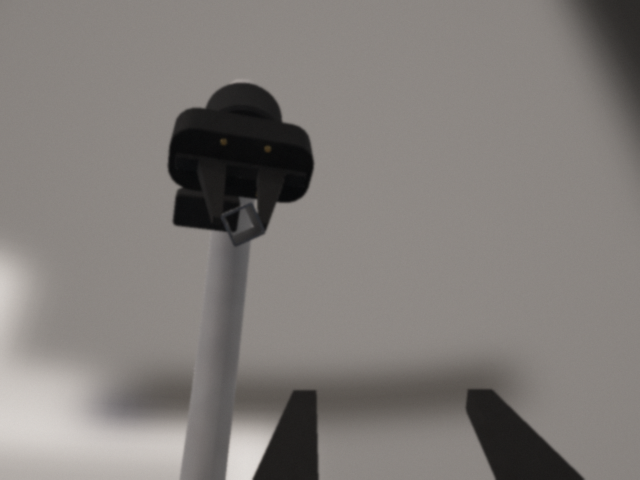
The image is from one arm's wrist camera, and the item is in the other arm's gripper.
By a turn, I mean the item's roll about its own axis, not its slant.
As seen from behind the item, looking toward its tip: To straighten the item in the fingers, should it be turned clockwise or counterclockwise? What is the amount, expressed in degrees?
32° counterclockwise
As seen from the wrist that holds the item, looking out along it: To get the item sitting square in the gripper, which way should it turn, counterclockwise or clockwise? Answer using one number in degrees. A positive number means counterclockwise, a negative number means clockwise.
32
